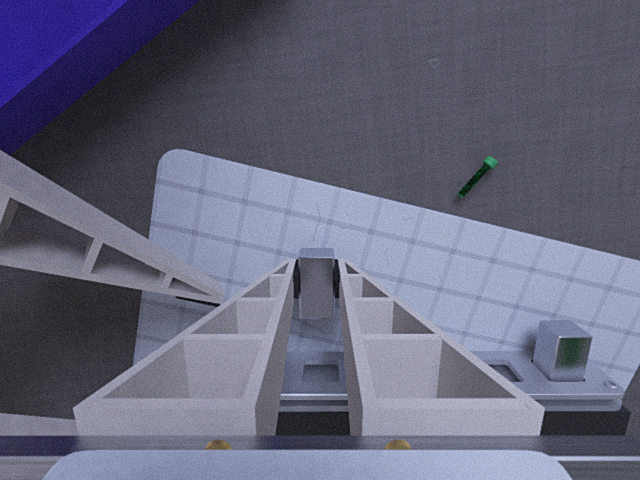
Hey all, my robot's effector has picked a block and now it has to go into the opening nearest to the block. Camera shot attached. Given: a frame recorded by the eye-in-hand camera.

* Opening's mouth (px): (320, 370)
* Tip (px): (316, 311)
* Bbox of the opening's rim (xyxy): [301, 359, 339, 382]
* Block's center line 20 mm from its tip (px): (316, 273)
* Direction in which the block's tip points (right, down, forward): [0.00, 0.97, 0.23]
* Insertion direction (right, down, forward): [0.00, 0.96, 0.26]
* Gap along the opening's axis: 32.3 mm
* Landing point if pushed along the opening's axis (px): (317, 366)
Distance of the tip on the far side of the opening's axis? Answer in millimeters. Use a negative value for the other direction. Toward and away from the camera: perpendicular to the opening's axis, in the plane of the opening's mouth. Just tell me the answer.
3.1
